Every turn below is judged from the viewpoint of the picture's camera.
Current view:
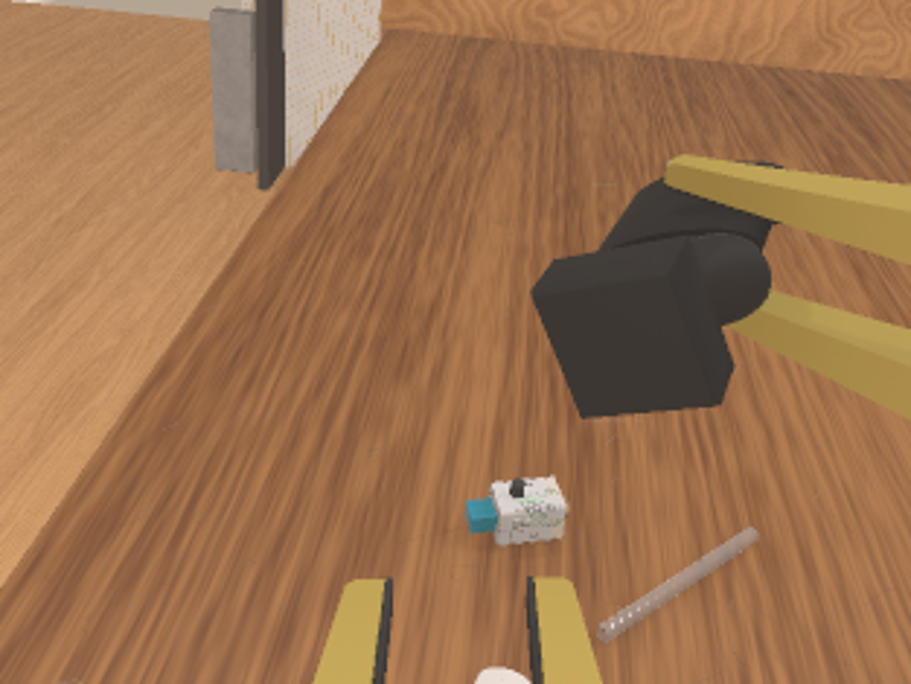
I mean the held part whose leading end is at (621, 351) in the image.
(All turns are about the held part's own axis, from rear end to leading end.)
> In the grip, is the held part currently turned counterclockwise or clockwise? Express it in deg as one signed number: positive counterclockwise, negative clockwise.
26.5

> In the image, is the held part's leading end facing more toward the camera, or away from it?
toward

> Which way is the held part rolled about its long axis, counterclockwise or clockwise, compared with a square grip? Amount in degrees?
counterclockwise, 26.5°
